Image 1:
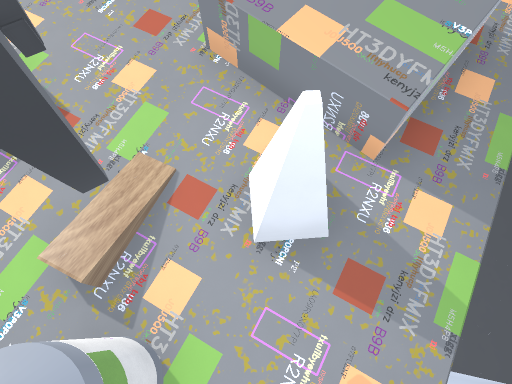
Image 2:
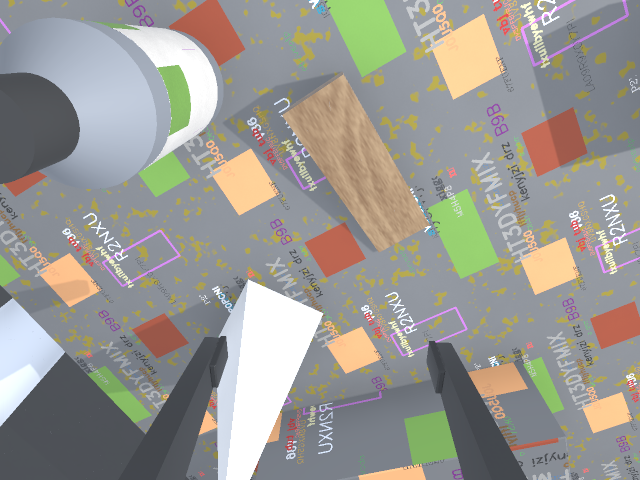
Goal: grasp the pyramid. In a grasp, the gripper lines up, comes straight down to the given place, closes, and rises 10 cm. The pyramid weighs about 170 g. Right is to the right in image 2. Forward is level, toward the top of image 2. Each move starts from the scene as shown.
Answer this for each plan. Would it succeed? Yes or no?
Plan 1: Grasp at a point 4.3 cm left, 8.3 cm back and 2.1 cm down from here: No
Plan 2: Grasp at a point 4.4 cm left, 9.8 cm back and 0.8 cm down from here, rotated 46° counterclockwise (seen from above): No
